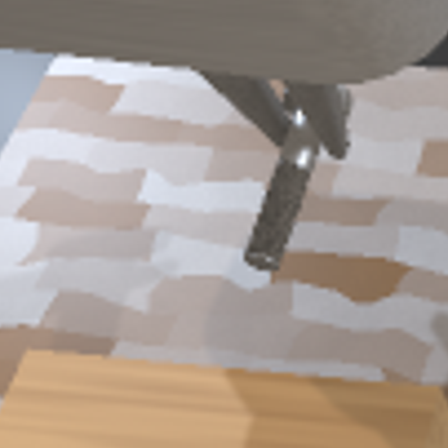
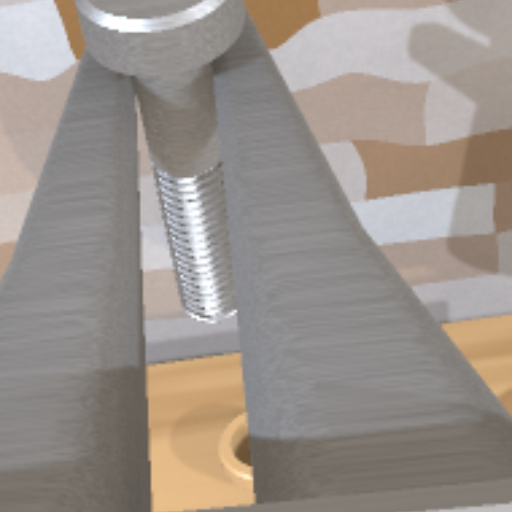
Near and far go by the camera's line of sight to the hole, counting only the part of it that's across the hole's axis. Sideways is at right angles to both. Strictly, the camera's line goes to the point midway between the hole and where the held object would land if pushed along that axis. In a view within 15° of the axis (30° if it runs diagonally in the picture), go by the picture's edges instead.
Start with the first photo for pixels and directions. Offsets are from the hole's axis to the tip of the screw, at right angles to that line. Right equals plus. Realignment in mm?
2 mm
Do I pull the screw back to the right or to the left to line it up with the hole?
right
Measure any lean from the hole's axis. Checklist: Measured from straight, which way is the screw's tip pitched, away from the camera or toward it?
The tip is pitched 7° away from the camera.
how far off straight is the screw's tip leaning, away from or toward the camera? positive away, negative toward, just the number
+7°
